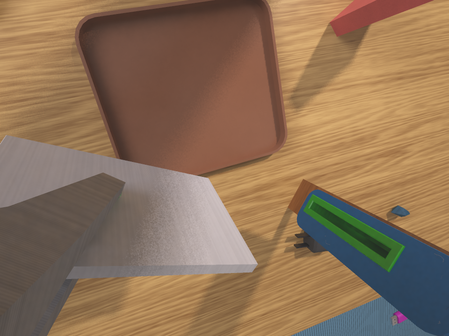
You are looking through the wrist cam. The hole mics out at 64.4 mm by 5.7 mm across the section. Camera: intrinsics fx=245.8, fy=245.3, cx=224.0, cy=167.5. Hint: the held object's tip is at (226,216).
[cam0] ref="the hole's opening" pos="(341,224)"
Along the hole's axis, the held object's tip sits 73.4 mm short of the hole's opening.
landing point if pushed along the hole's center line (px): (326,255)
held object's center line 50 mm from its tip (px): (127,204)
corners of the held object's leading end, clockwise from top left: (208,178), (258,264), (252,272), (205,184)

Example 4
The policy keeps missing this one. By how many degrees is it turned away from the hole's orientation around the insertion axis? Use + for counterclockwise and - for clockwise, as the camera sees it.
-14°
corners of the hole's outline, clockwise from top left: (312,201), (390,248), (384,258), (309,207)
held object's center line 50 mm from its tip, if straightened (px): (132,180)

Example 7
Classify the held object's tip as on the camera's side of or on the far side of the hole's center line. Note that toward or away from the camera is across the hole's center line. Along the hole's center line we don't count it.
far side

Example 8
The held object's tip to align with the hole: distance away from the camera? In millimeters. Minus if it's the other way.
-2
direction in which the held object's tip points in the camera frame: [0.81, 0.20, 0.55]
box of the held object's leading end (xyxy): [205, 178, 258, 272]

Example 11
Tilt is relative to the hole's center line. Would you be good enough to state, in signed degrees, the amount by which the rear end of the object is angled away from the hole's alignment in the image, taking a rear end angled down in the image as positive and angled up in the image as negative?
+10°

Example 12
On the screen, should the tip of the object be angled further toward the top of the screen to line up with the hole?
No

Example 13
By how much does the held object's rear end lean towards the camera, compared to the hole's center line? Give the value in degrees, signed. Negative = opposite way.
+13

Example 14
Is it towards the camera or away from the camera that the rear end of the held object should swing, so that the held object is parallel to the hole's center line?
away
